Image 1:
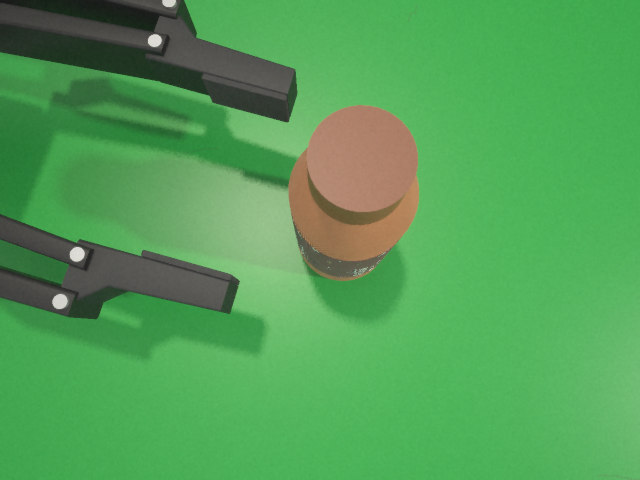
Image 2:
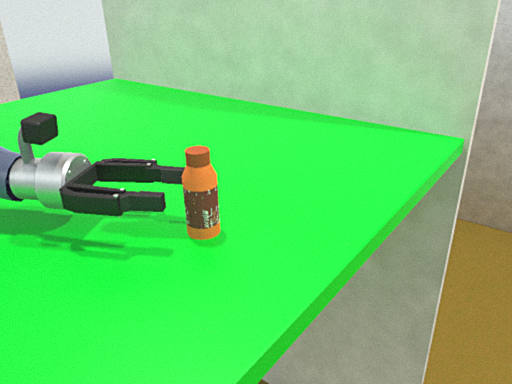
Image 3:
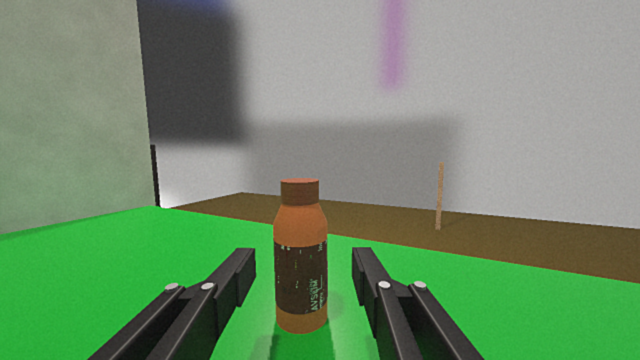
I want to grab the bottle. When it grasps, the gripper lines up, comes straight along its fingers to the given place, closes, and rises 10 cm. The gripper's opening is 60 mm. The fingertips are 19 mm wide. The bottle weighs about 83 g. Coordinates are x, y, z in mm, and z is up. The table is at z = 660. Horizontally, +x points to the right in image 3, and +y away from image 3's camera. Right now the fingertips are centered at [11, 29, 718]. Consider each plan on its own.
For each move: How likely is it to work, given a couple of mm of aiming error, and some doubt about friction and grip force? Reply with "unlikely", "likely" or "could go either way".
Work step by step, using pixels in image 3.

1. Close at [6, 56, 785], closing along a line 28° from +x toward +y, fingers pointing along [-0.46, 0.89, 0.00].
Open fingertips: [255, 154] and [334, 153]
Their height above the table: 125 mm
Way in: clear.
Between the pads: nothing. They close 9 mm to the side of it.
Answer: unlikely

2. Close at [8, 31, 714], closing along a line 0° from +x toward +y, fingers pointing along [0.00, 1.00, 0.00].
Open fingertips: [252, 267] and [347, 266]
Their height above the table: 54 mm
Way in: clear.
Between the pads: nothing. They close 8 mm short of it.
Answer: unlikely
